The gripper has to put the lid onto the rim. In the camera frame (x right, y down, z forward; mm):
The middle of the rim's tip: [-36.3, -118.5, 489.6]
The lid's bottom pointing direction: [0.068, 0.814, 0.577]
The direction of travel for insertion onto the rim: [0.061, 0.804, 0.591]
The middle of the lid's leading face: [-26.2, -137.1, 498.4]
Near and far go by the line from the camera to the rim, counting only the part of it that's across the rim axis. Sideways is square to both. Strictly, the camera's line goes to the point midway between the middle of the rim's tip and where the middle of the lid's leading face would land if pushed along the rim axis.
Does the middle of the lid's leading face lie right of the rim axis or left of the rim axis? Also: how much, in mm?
12.3 mm right

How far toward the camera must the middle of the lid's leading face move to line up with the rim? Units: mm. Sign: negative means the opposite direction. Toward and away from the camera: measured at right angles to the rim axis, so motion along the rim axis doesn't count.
17.0

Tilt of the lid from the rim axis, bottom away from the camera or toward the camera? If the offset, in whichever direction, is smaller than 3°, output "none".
none

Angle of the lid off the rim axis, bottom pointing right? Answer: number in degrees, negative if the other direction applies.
0
